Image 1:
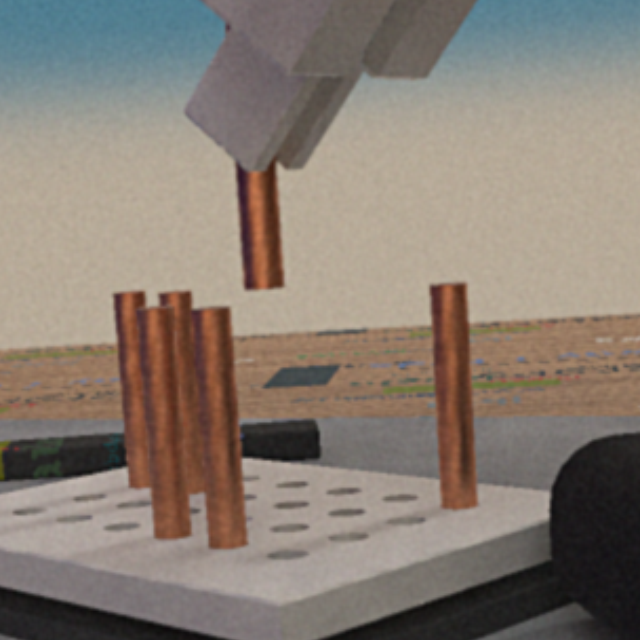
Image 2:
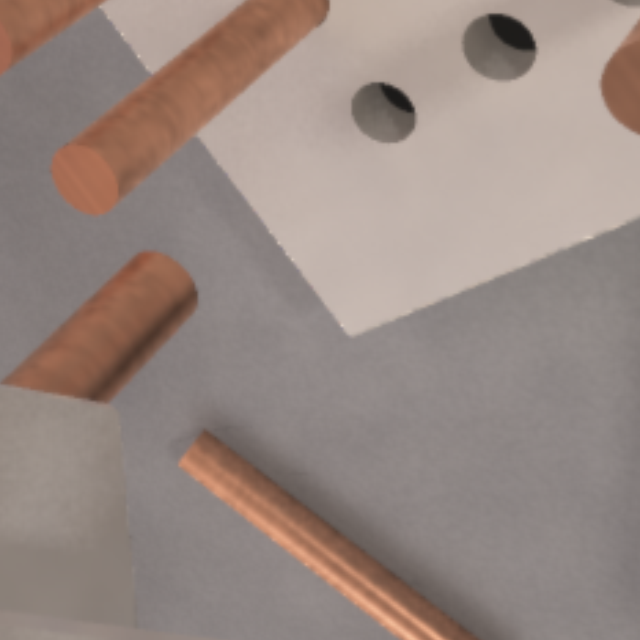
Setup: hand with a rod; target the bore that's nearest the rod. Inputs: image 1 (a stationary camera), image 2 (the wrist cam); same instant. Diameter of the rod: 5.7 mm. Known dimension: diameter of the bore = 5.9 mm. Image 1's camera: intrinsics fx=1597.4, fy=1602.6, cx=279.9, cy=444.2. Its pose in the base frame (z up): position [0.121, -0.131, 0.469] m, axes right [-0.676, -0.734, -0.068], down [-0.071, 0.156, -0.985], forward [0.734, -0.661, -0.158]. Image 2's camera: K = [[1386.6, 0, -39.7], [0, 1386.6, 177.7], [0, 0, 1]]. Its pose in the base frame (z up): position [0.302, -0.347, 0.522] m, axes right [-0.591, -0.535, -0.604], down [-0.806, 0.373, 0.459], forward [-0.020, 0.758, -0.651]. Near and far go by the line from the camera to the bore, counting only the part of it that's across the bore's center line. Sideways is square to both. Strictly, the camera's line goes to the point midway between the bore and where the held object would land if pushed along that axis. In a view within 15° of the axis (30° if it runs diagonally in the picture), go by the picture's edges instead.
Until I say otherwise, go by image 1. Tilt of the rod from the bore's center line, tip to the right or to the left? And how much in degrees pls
0.0°

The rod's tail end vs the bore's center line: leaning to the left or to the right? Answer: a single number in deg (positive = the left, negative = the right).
0.0

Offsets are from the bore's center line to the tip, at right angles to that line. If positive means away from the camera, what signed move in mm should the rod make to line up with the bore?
-4.2 mm
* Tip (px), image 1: [264, 288]
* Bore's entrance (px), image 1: [287, 554]
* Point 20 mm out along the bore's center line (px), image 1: [278, 412]
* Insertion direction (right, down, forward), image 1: [0.07, 0.99, 0.16]
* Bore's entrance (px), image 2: [383, 113]
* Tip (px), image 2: [161, 286]
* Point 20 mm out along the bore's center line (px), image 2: [279, 222]
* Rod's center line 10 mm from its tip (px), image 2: [82, 366]
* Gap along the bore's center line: 36.8 mm
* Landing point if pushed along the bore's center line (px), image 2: [378, 69]
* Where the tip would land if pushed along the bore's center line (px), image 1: [282, 548]

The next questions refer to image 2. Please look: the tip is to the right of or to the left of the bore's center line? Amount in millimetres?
Left, 2.9 mm

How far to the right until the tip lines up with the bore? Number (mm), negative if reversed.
2.9
